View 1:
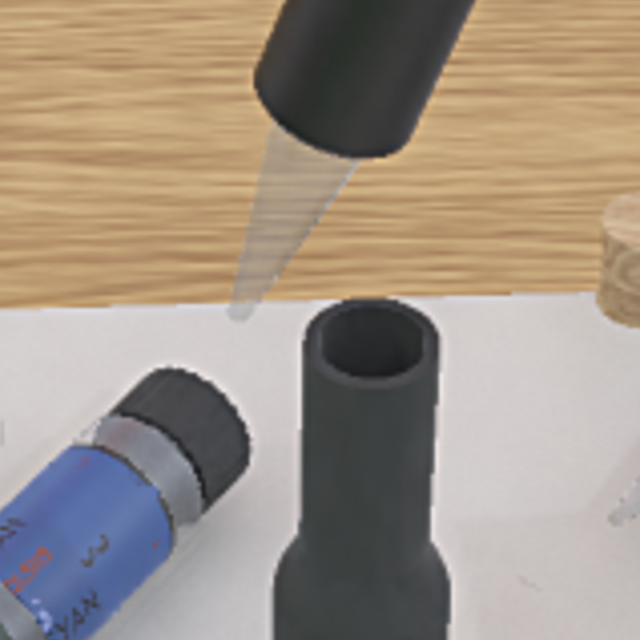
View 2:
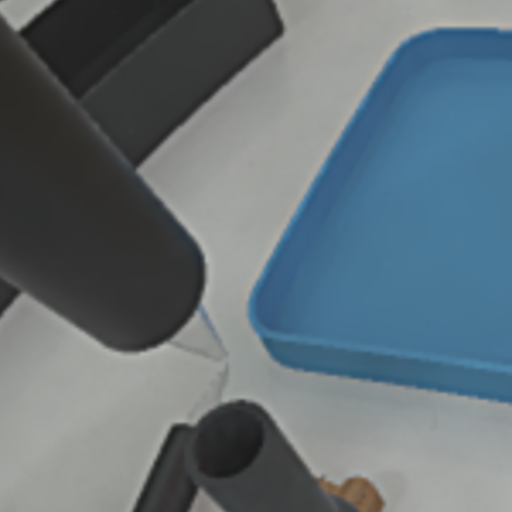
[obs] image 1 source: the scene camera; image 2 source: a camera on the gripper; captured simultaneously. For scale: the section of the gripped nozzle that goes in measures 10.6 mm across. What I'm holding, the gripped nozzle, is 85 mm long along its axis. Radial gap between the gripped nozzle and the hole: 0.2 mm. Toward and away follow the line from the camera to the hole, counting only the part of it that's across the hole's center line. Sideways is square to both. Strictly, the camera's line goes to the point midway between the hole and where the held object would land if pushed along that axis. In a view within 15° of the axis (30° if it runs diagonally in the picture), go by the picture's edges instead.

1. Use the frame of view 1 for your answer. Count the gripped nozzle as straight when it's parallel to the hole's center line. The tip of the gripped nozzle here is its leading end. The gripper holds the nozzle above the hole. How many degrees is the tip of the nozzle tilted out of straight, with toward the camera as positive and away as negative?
+3°

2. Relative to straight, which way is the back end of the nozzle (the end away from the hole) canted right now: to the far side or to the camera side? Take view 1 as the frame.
Far side

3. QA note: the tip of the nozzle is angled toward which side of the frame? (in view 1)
Left

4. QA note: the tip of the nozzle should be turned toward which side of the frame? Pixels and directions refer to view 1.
Right

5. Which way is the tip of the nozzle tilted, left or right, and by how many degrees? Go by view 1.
Left, 19 degrees

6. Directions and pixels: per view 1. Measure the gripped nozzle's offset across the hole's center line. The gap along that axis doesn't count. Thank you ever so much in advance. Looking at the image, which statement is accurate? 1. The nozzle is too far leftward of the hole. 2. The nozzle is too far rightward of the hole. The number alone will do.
1
